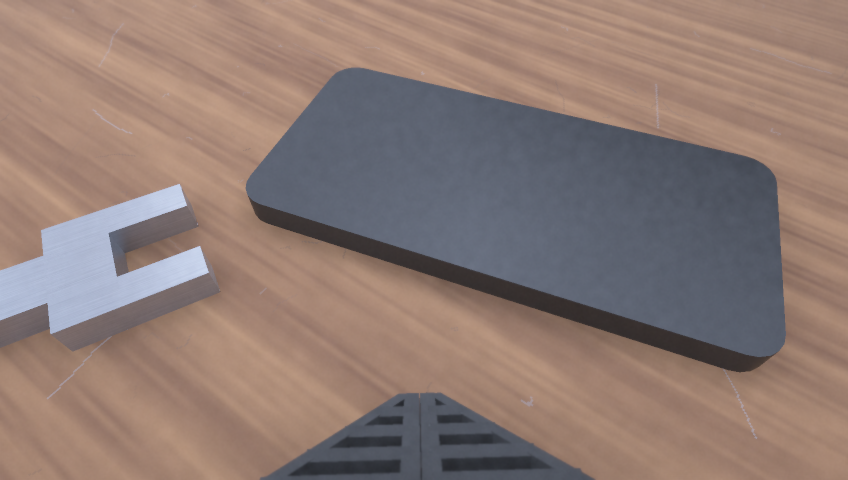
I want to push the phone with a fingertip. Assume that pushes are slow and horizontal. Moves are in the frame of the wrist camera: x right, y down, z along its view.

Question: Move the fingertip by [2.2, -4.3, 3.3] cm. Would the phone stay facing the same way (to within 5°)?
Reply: Yes.

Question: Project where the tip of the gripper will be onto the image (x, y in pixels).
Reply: [495, 227]
